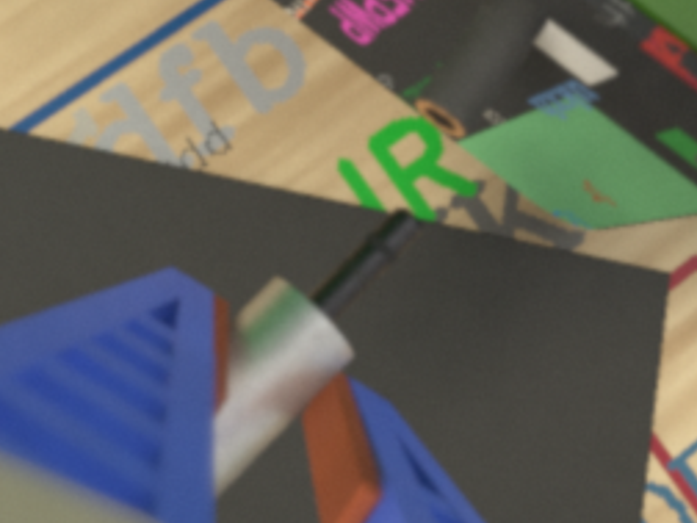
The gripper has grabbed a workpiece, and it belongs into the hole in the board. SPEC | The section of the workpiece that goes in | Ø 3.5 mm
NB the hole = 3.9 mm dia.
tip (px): [412, 216]
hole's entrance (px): [440, 118]
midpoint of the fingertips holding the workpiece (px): [265, 359]
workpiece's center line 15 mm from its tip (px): [306, 324]
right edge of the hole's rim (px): [456, 129]
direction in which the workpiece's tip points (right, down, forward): [0.72, -0.66, 0.20]
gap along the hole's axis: 10.6 mm
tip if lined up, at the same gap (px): [380, 200]
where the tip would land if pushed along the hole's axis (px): [472, 132]

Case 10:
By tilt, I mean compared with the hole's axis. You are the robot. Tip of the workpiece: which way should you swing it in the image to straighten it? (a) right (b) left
b

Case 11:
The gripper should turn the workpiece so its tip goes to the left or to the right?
So the tip goes to the left.

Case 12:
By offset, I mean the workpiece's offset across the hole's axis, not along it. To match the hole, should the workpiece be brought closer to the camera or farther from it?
Farther

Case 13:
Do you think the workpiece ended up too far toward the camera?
Yes

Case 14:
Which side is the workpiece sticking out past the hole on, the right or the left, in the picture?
right

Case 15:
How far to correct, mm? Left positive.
3.4 mm
